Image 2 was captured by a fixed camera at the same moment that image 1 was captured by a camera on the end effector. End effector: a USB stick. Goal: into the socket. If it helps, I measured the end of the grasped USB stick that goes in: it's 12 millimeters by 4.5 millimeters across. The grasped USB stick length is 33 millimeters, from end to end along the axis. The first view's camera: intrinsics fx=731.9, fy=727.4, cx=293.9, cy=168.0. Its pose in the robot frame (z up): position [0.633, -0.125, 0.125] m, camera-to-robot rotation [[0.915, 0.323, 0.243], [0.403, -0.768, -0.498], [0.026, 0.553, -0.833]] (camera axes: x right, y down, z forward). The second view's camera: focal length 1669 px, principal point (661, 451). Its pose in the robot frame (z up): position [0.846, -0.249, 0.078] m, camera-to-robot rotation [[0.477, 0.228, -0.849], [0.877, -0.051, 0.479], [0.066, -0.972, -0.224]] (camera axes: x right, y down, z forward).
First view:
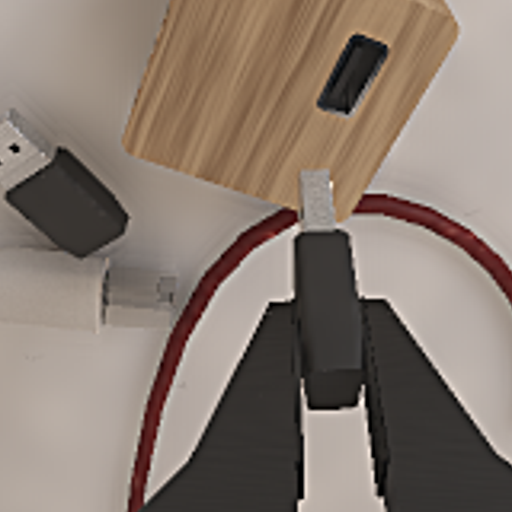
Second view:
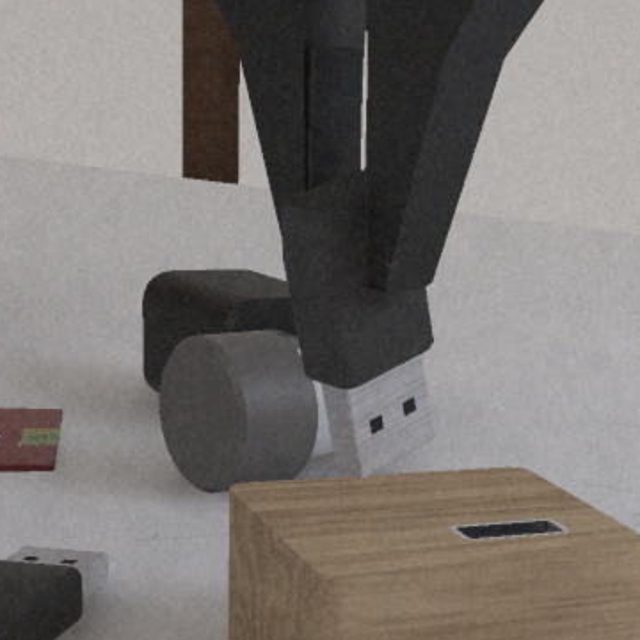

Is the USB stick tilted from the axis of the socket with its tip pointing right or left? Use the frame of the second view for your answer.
right
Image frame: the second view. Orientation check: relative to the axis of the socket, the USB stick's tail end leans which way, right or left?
left
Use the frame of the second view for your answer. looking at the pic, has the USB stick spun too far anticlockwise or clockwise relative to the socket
anticlockwise
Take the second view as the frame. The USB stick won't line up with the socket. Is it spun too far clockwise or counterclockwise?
It's spun 24° too far counterclockwise.
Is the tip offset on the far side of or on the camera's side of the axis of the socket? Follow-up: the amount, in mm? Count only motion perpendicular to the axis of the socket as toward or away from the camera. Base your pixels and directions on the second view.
6.2 mm to the camera's side
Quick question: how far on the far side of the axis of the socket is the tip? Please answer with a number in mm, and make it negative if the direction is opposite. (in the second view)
-6.2
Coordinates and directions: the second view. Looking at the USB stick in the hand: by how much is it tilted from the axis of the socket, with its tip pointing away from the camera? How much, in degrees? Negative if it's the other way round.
14
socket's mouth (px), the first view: (352, 77)
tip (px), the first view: (312, 193)
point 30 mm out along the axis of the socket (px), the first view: (374, 185)
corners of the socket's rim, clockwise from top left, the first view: (355, 37), (385, 49), (349, 115), (320, 104)
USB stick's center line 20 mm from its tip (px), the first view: (325, 305)
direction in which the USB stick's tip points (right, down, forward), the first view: [-0.07, -0.76, 0.64]
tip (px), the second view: (386, 454)
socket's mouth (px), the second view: (510, 529)
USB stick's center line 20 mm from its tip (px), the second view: (360, 296)
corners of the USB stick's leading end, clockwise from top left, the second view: (336, 471), (409, 430), (436, 438), (362, 480)
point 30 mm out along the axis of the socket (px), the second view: (521, 288)
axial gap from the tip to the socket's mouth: 10.4 mm
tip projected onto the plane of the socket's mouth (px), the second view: (384, 540)
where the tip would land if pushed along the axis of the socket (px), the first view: (309, 157)
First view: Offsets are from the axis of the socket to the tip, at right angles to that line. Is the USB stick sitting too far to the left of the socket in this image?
Yes
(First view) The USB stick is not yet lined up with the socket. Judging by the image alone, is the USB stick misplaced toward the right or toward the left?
Toward the left
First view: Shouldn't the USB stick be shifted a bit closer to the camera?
Yes
